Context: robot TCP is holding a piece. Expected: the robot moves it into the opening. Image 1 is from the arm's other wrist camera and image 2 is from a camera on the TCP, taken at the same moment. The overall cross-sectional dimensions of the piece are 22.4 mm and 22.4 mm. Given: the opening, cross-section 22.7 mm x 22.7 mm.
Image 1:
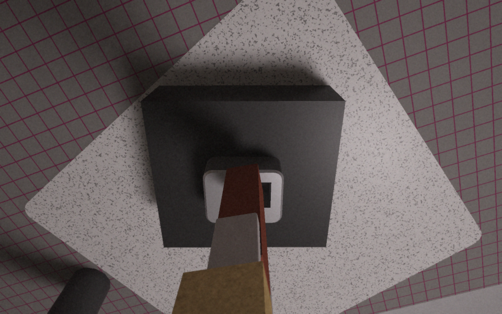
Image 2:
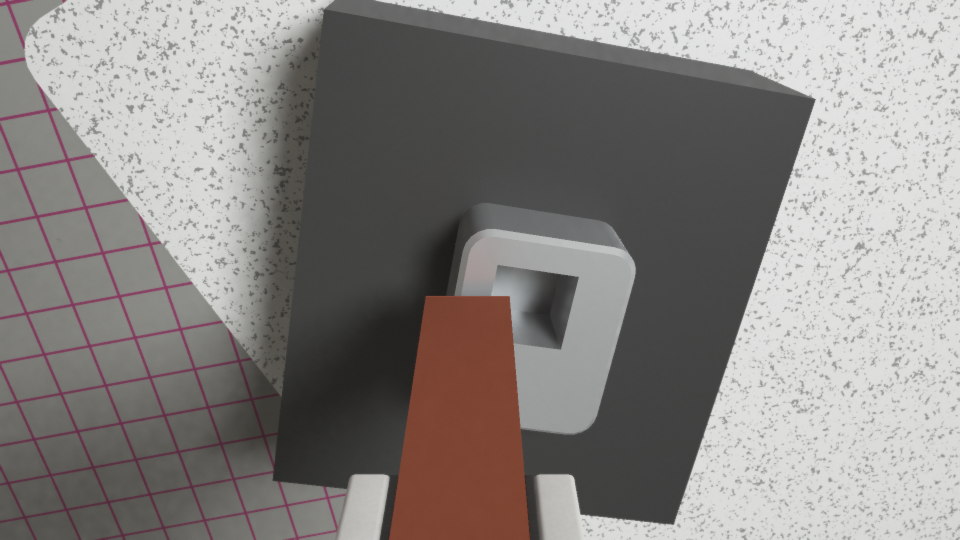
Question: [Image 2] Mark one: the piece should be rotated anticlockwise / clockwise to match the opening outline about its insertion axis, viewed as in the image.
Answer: clockwise
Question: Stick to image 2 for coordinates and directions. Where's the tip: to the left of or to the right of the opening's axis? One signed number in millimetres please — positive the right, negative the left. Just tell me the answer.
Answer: -18.0
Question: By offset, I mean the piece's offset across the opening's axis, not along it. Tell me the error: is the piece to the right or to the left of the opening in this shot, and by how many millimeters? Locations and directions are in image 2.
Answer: To the left, 18.0 millimeters
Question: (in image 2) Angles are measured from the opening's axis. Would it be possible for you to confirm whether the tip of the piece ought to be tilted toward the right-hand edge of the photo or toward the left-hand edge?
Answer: It ought to be tilted toward the left-hand edge.
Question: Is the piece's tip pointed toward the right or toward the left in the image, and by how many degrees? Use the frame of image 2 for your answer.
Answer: Toward the right, 3°
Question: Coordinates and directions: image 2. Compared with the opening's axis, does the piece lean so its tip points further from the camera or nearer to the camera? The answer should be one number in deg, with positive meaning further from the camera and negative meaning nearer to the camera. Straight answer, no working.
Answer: +1
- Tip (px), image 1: (245, 179)
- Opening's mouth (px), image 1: (256, 195)
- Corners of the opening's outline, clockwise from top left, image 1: (240, 182), (271, 182), (270, 207), (241, 207)
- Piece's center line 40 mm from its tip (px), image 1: (243, 209)
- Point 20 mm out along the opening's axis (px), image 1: (256, 210)
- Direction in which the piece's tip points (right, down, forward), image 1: [0.00, -0.37, 0.93]
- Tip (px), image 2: (468, 333)
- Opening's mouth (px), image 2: (530, 308)
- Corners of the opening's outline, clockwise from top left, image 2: (497, 264), (578, 276), (560, 349), (482, 339)
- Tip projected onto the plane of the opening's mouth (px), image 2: (467, 326)
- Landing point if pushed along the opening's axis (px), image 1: (245, 176)
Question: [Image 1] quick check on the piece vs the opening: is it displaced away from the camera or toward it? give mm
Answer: toward the camera, 16.2 mm
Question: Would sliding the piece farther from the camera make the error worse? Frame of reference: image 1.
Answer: No
